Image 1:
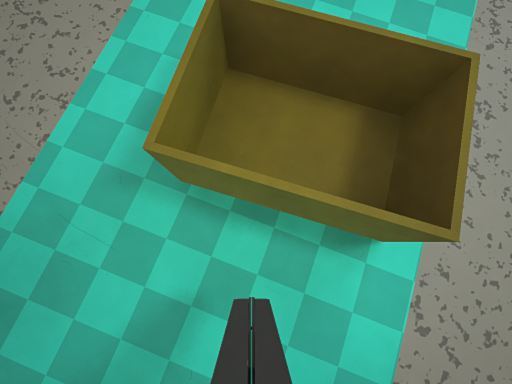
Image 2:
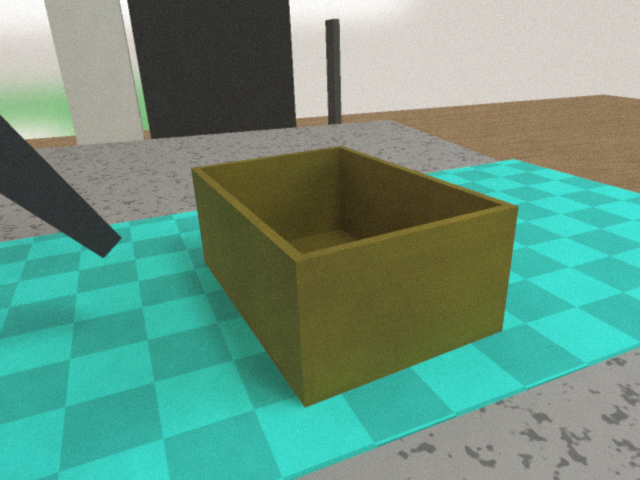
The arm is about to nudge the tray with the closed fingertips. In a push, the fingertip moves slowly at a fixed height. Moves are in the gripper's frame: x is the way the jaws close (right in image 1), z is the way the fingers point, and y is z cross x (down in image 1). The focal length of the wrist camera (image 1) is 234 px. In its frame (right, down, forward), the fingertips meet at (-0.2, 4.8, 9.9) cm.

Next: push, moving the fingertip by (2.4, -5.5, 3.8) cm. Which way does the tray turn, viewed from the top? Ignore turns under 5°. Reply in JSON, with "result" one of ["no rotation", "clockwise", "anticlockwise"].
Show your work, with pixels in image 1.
The push goes from (251, 305) to (301, 157).
In image 1, it goes mostly up.
The center of mass is at (304, 132). Projected to the push's height, it's at (315, 110).
The push's line passes through the center of mass.
Pushing up, through the center of mass, slides it with almost no turn.
Answer: {"result": "no rotation"}

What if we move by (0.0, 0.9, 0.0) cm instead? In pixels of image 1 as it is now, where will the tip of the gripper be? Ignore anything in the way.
(251, 321)

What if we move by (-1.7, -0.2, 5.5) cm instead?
(225, 231)
